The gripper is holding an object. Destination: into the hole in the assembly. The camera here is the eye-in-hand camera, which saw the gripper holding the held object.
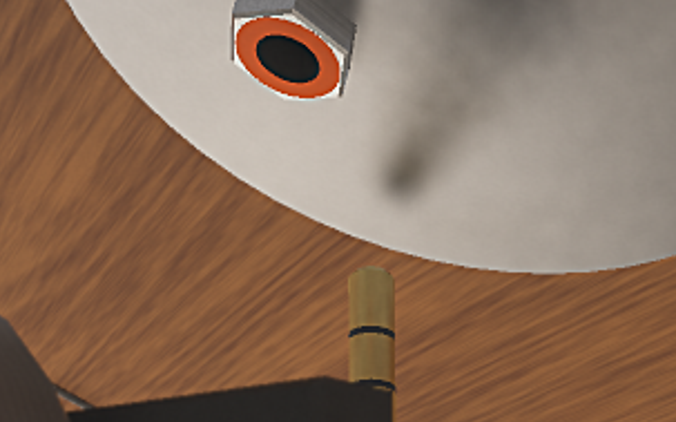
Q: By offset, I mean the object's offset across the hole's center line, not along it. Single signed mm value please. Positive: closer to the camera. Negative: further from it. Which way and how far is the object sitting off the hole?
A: -32
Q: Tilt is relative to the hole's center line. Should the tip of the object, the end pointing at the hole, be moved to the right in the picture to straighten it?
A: Yes
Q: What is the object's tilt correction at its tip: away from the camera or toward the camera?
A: The tip needs 4° away from the camera.
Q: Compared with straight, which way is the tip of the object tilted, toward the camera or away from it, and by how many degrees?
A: Toward the camera, 4°
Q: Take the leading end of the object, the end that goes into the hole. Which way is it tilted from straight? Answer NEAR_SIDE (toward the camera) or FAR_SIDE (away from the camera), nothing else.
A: NEAR_SIDE
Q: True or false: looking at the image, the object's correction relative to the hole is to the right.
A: False
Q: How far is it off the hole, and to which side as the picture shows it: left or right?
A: 16 mm to the right
